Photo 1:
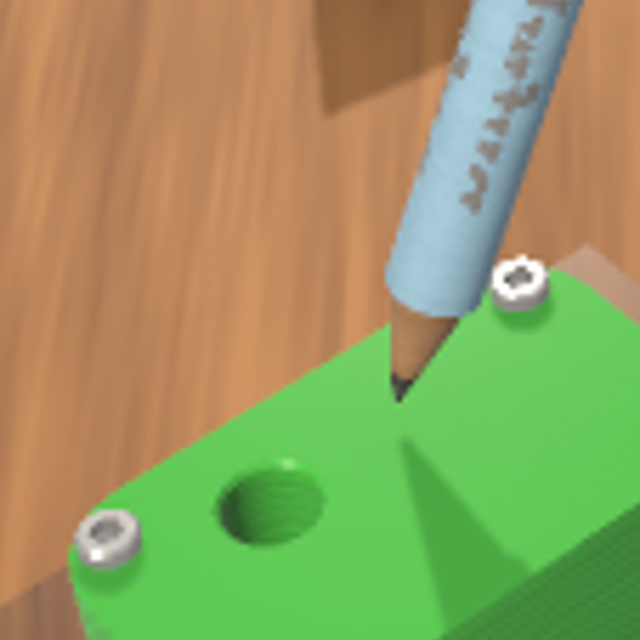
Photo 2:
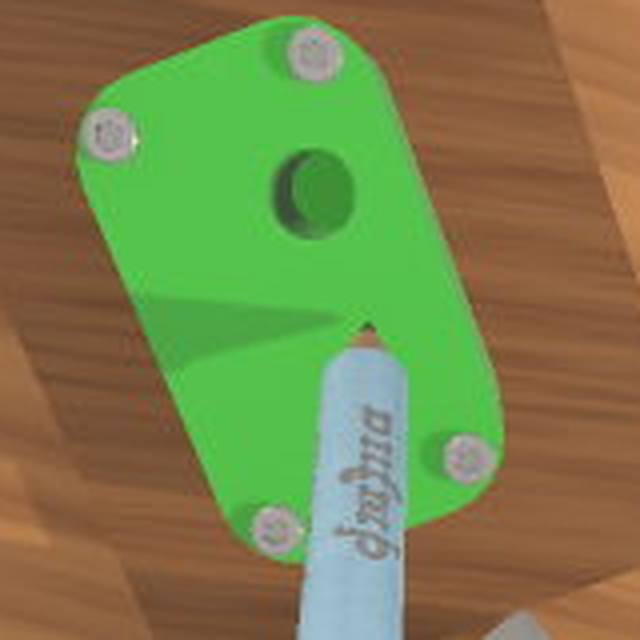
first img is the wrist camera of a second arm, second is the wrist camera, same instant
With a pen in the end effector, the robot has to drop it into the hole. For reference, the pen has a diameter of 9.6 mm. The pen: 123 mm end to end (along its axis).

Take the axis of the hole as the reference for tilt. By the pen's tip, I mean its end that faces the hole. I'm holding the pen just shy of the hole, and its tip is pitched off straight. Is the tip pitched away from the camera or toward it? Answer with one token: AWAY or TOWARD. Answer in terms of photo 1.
TOWARD
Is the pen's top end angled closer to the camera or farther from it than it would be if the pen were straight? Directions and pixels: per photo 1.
It's angled farther from the camera.
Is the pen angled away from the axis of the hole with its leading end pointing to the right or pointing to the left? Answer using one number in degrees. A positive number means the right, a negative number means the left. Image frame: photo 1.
-22
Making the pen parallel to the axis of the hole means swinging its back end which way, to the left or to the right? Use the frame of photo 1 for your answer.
left
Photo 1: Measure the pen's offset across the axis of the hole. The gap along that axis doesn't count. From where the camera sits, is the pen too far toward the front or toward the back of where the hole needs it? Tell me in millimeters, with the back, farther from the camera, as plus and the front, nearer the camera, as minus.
+8.1 mm
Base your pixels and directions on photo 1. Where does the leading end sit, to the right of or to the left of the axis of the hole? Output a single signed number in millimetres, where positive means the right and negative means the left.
13.7
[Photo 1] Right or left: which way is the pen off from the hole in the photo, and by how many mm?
Right, 13.7 mm
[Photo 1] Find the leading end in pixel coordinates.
(397, 397)
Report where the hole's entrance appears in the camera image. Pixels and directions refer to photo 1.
(271, 503)
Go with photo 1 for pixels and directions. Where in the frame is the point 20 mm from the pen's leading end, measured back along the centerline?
(450, 235)
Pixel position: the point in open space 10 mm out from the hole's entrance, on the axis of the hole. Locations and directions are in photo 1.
(255, 430)
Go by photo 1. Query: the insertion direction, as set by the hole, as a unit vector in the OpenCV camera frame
[0.06, 0.79, 0.61]
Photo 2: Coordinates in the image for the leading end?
(368, 325)
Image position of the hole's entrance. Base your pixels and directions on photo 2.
(311, 196)
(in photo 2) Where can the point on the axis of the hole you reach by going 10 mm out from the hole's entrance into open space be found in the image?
(303, 199)
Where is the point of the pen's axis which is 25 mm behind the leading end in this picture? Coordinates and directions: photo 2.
(362, 437)
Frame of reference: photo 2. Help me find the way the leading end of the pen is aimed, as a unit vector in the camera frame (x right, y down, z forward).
[-0.04, -0.65, 0.76]
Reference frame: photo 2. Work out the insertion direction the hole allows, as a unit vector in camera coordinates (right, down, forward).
[-0.03, -0.31, 0.95]
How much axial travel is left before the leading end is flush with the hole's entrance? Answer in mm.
2.1 mm
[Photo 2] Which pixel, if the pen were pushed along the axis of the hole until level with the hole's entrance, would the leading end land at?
(369, 323)
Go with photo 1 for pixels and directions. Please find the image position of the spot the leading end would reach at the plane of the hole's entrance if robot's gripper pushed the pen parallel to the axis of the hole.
(399, 413)
